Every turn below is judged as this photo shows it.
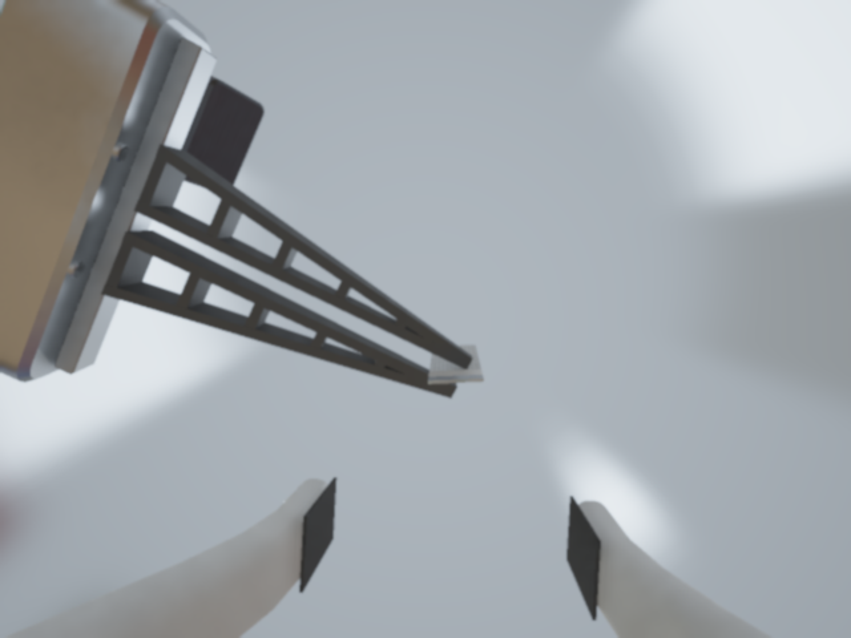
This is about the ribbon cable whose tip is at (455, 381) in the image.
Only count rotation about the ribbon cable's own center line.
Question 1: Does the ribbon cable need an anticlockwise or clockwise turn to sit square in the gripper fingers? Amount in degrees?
Clockwise, 30 deg
